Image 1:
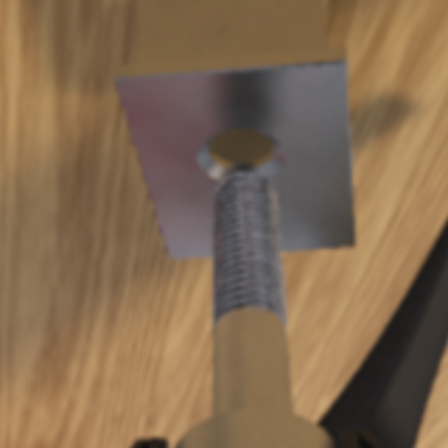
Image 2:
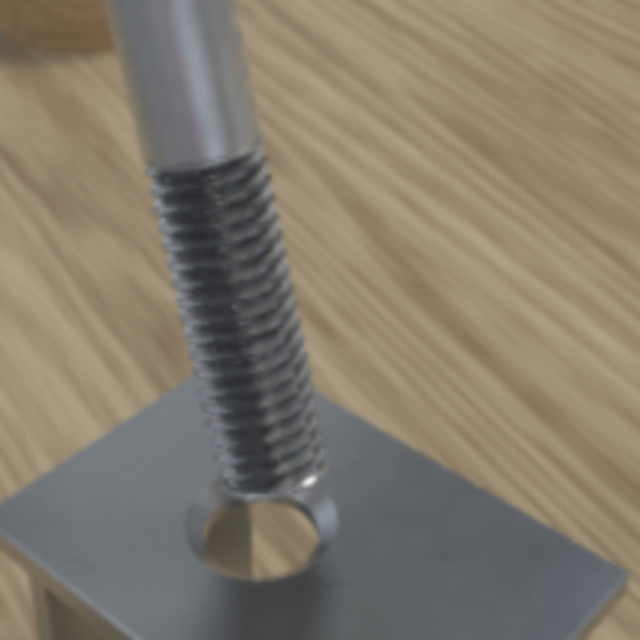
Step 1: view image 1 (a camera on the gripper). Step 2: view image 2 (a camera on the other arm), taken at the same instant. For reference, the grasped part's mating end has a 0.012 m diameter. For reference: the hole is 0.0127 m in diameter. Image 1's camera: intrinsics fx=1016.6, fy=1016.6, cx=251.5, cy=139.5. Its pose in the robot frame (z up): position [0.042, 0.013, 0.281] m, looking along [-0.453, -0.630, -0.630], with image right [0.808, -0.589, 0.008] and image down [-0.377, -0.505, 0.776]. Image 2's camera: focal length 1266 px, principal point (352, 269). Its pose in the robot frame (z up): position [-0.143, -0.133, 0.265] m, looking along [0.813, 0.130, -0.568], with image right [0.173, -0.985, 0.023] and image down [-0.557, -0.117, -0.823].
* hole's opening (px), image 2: (261, 521)
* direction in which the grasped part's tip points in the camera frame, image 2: [0.17, 0.92, 0.36]
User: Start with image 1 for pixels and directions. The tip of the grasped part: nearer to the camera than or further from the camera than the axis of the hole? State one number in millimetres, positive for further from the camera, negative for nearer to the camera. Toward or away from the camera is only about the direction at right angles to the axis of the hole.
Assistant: 1.7
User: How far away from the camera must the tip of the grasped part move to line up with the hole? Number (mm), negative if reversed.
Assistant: -1.7
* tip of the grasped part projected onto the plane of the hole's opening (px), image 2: (275, 527)
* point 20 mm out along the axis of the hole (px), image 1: (241, 246)
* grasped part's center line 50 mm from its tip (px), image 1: (252, 405)
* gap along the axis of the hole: 7.9 mm
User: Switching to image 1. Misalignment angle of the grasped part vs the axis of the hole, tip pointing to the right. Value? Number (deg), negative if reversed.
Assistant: -1
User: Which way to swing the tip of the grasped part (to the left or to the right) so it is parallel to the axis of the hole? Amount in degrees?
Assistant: right, 1°
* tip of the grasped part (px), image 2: (274, 473)
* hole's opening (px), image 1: (241, 156)
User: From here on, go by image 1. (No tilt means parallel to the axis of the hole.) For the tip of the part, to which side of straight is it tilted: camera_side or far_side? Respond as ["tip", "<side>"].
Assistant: ["tip", "far_side"]
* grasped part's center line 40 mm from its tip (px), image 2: (193, 105)
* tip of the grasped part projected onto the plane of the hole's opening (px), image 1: (245, 162)
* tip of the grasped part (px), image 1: (245, 196)
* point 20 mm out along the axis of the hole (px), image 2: (257, 379)
